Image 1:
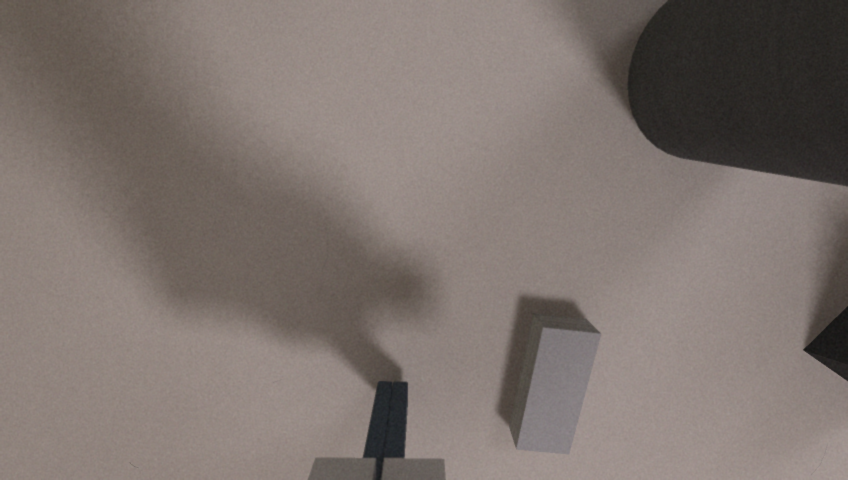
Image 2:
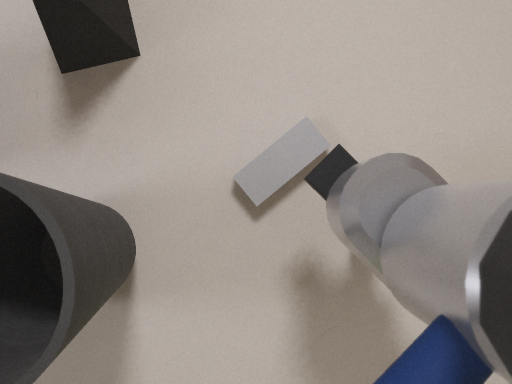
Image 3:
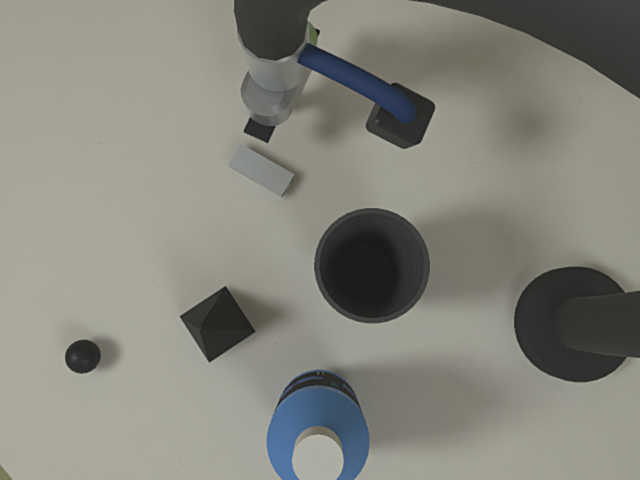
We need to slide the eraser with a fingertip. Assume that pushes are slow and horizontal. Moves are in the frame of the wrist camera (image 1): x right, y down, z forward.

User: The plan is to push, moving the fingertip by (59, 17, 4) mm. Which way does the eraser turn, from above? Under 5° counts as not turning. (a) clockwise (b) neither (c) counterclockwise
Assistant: c

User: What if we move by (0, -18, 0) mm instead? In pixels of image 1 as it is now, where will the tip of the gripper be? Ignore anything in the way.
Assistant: (392, 345)
